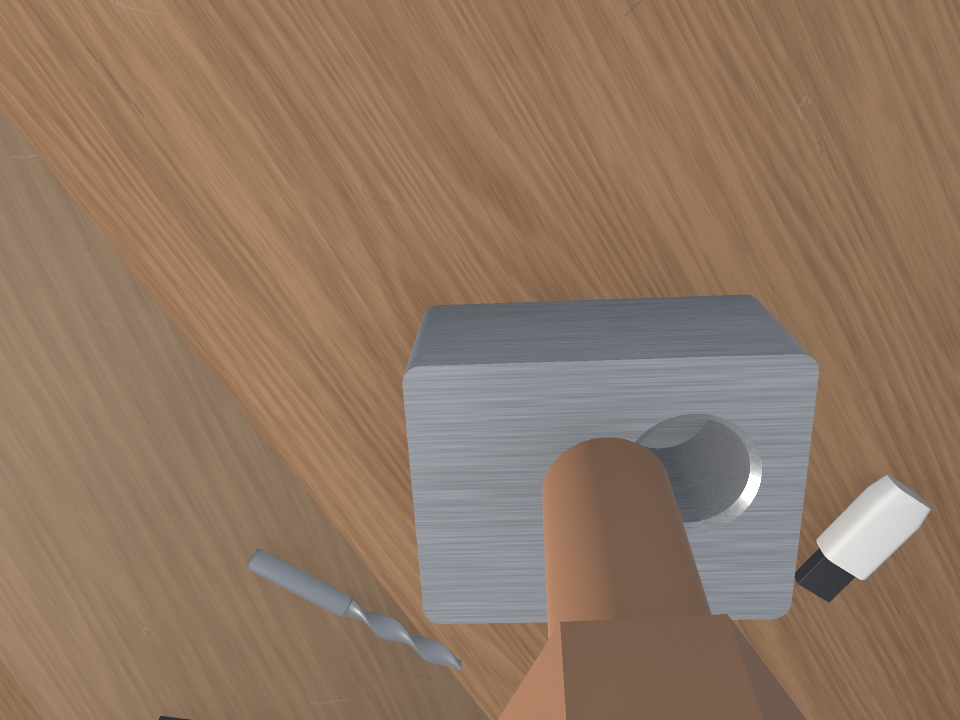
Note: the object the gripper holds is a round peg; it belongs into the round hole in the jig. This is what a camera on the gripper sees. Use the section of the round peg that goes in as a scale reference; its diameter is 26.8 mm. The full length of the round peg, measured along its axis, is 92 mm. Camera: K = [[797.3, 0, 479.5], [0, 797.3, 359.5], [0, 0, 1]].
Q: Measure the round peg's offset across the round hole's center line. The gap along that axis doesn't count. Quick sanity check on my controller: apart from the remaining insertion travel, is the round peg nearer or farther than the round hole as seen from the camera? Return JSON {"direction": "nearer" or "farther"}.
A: {"direction": "nearer"}
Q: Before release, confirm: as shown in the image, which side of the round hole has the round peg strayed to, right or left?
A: Left
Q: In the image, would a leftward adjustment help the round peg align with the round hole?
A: No
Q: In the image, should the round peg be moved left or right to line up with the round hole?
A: Right
